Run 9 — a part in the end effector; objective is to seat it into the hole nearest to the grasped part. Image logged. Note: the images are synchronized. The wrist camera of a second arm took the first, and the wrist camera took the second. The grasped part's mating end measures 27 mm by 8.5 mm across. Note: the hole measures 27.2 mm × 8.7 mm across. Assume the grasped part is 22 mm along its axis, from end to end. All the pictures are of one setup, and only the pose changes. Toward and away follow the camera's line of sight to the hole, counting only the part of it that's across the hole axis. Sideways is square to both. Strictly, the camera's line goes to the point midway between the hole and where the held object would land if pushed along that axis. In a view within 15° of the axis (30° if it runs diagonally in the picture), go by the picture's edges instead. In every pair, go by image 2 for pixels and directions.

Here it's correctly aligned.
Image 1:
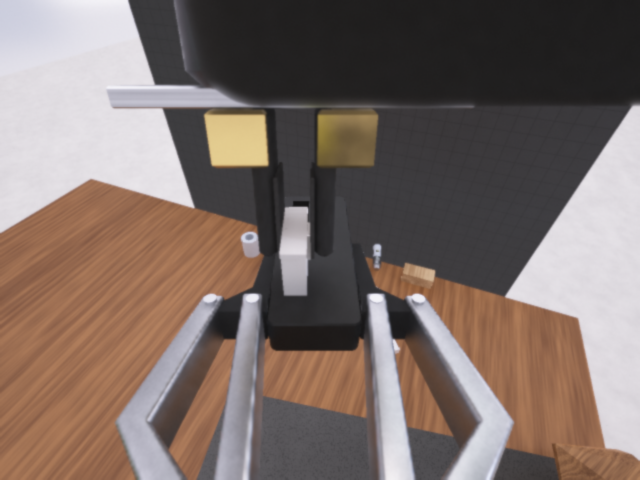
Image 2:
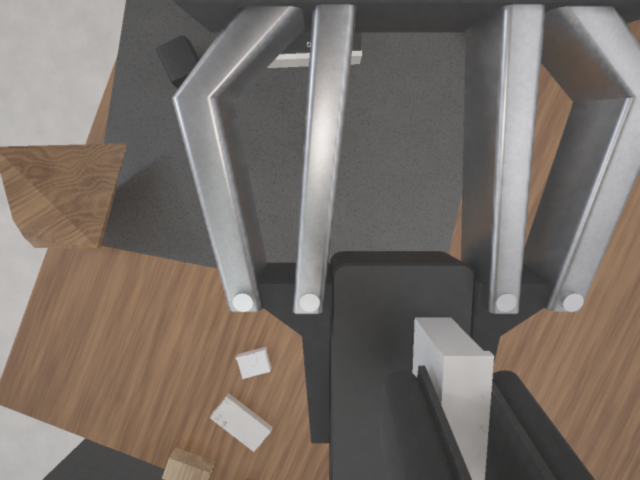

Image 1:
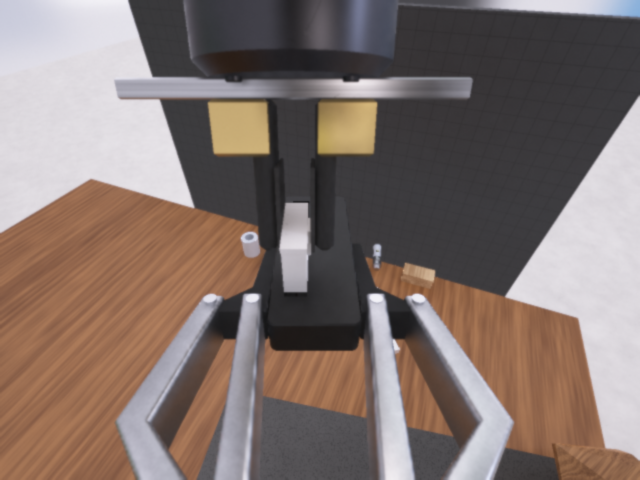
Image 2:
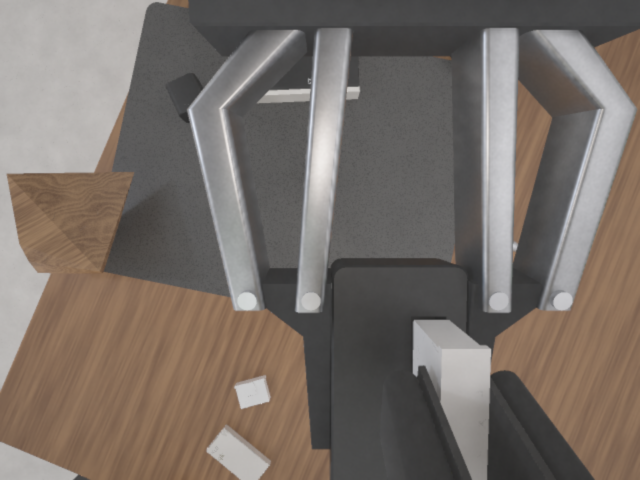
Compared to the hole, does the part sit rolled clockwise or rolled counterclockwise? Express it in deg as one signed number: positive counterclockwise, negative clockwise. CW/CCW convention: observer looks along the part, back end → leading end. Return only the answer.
0

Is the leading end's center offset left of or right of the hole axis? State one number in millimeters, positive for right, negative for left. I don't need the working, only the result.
0

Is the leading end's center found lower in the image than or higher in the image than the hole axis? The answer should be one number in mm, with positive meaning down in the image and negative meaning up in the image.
0

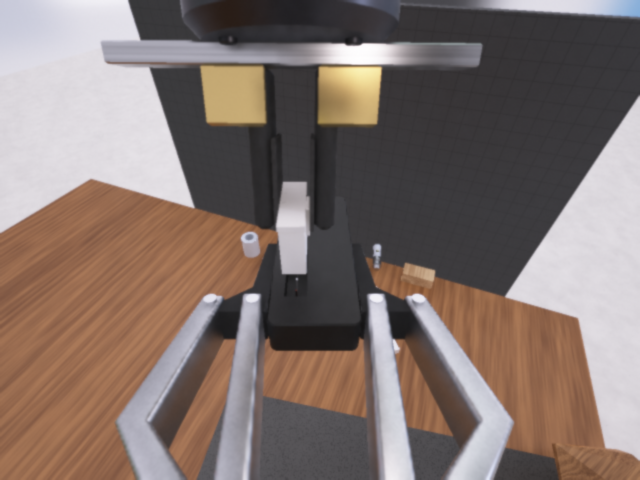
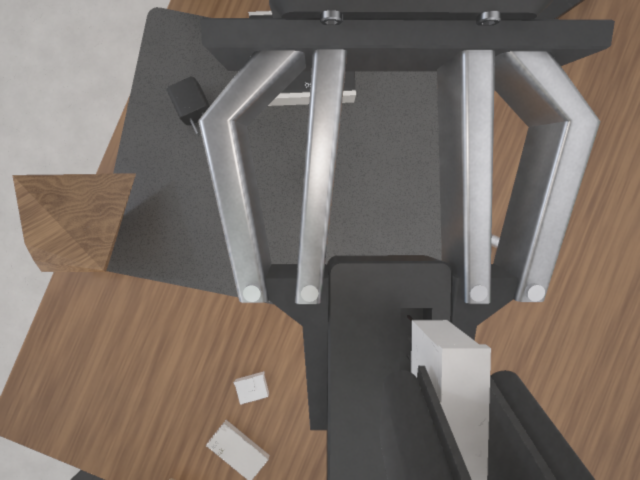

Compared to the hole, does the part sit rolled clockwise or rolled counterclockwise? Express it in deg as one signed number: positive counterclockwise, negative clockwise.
0

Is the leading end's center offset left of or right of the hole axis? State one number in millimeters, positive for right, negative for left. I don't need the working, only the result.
0

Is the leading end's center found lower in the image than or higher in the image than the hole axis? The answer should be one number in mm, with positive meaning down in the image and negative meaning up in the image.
0

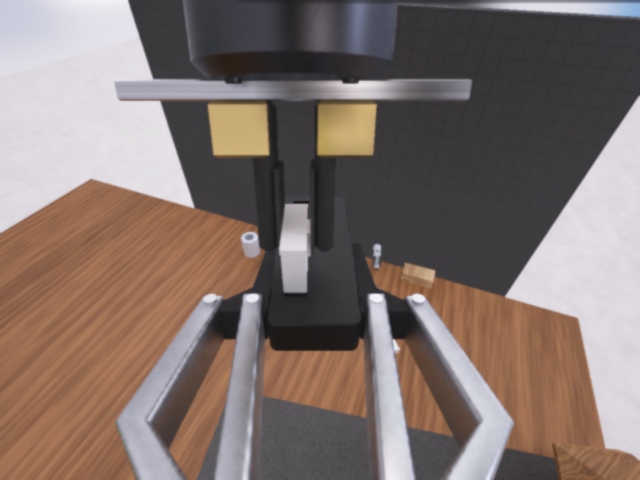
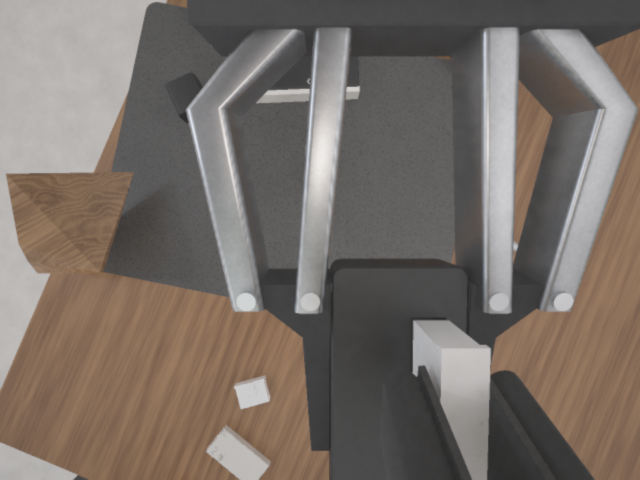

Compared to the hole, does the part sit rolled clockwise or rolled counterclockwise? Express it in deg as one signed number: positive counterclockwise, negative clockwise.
0

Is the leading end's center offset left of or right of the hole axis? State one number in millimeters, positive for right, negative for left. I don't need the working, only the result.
0

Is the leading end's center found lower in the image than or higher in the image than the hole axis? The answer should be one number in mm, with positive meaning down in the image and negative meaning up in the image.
0

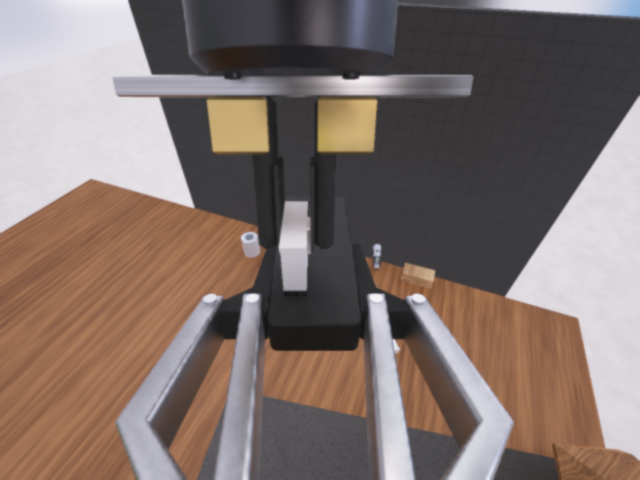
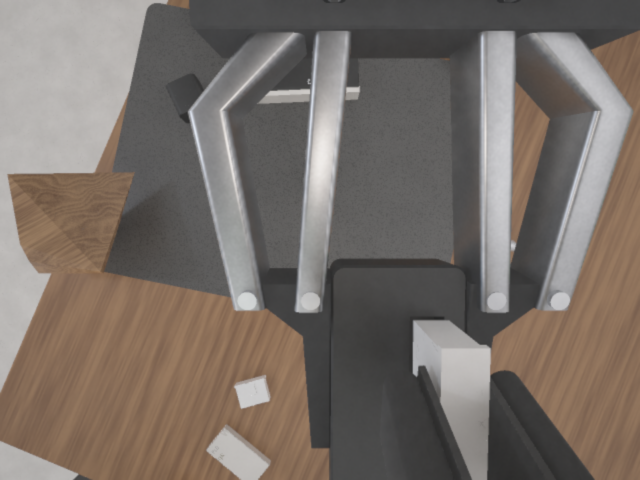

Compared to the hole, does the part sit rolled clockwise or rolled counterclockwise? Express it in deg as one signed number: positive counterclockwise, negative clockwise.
0

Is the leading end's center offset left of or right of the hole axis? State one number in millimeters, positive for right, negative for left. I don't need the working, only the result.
0

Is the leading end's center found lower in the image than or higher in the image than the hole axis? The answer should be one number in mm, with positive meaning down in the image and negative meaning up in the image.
0

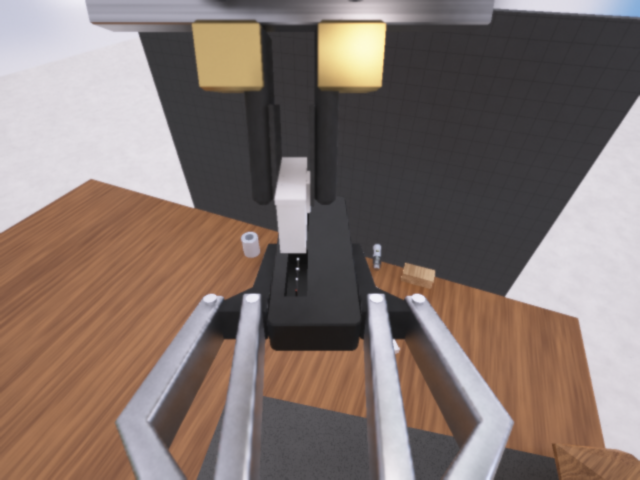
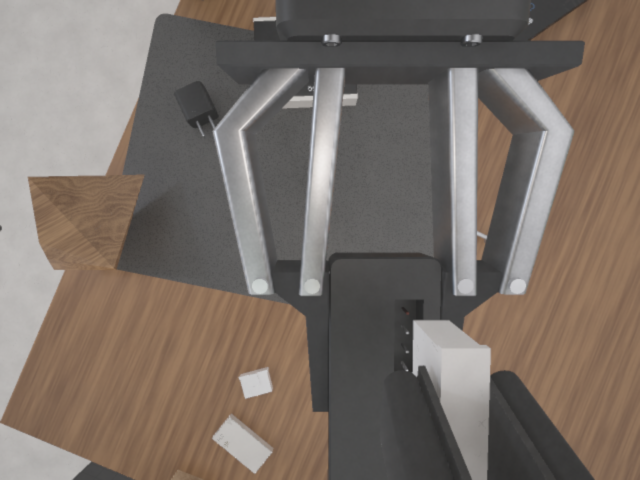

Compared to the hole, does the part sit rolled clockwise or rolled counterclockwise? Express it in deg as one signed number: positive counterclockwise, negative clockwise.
0

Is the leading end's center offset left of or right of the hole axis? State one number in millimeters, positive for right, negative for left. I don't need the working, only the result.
0

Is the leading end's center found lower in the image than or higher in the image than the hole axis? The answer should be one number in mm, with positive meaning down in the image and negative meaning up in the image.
0
